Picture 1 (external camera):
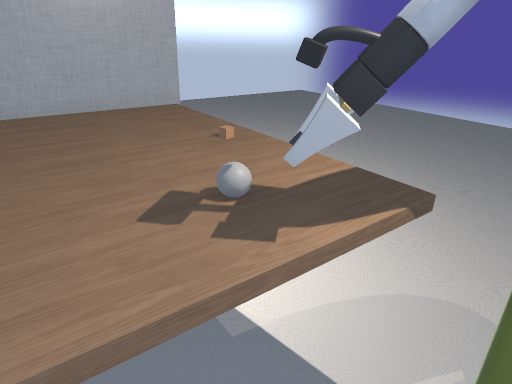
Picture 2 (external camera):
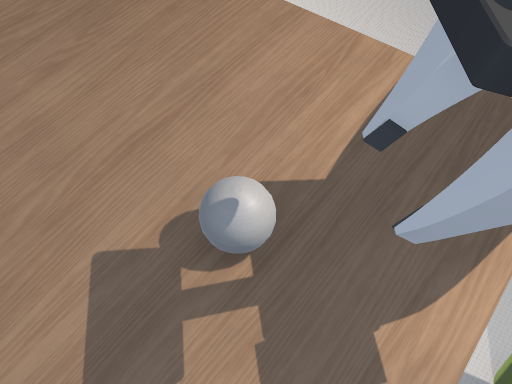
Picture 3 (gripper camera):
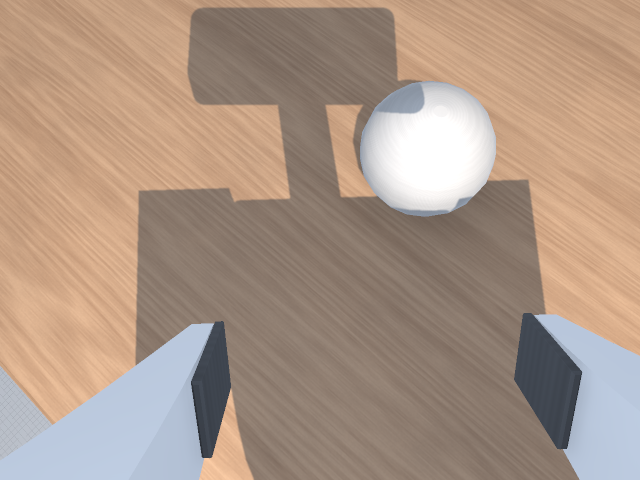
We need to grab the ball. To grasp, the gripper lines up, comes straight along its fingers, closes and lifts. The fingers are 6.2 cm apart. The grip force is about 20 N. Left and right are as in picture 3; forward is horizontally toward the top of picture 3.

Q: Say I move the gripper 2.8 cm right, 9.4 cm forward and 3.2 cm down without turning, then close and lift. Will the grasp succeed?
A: No.

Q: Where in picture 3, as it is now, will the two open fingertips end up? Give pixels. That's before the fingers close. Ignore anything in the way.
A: (345, 87) and (525, 81)

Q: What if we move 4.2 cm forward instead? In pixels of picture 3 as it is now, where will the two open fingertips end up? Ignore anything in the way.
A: (239, 178) and (493, 171)

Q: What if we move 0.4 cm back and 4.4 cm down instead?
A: (256, 382) and (463, 377)

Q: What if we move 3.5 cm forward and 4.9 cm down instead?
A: (263, 263) and (447, 258)
